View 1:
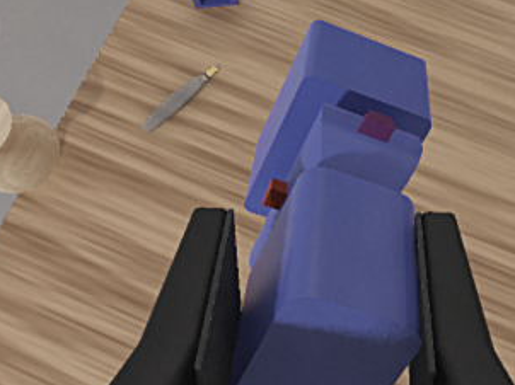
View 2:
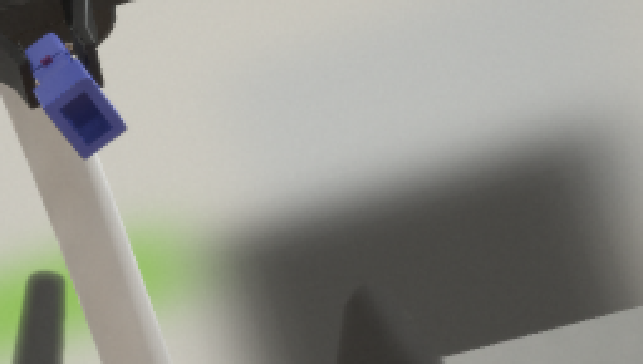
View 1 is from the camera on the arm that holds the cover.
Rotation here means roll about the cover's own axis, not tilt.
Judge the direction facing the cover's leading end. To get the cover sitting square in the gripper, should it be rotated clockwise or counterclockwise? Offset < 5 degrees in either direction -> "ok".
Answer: clockwise

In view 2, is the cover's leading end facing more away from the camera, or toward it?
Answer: toward
